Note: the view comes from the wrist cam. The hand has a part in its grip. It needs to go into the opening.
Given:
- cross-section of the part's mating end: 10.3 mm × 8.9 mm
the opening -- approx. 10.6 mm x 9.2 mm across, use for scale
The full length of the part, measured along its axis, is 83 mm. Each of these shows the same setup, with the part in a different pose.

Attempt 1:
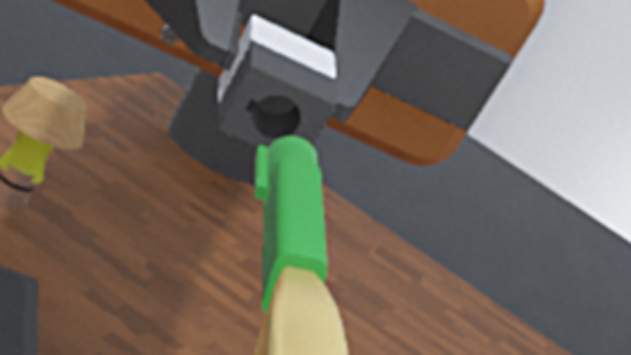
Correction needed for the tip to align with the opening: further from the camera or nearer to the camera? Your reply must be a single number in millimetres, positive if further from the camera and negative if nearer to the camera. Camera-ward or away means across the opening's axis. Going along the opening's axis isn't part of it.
4.6

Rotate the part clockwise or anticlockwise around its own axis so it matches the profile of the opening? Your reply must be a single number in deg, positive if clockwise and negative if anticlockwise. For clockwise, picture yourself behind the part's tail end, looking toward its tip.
12

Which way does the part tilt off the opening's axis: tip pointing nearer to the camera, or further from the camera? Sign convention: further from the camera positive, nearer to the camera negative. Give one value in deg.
0

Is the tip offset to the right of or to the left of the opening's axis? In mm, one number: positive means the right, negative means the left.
2.4

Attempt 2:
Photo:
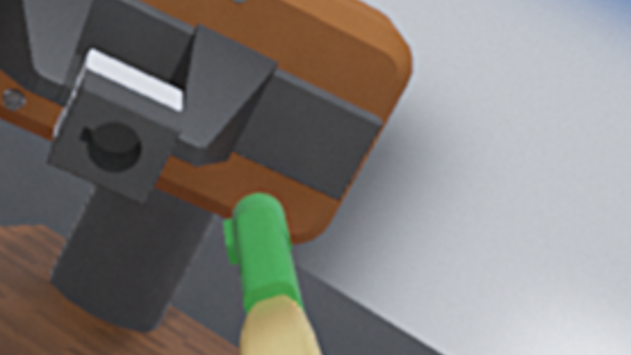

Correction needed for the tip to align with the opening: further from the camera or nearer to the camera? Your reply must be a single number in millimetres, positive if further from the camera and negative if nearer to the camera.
-12.0

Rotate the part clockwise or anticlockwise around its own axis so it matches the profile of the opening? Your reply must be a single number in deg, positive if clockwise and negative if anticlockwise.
43

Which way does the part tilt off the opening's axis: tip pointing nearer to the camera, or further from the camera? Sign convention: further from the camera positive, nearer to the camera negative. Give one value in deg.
0

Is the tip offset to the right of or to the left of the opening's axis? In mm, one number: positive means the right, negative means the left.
23.8

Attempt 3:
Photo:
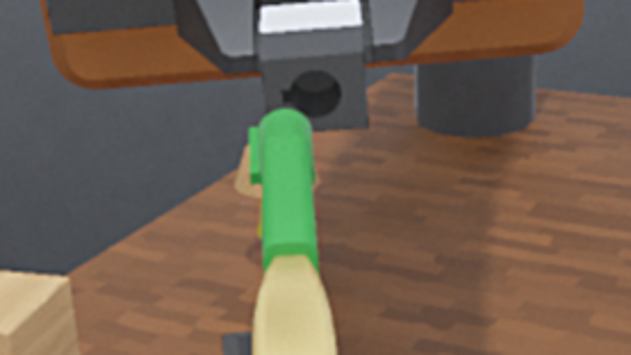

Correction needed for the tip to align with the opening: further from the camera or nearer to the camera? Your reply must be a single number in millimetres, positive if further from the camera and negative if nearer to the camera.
-0.4

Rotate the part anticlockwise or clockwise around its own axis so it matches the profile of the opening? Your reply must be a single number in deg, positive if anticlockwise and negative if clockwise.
2

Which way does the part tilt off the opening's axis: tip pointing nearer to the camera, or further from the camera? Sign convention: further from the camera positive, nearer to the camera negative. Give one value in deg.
-4

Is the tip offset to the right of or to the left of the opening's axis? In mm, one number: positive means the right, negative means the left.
-5.3
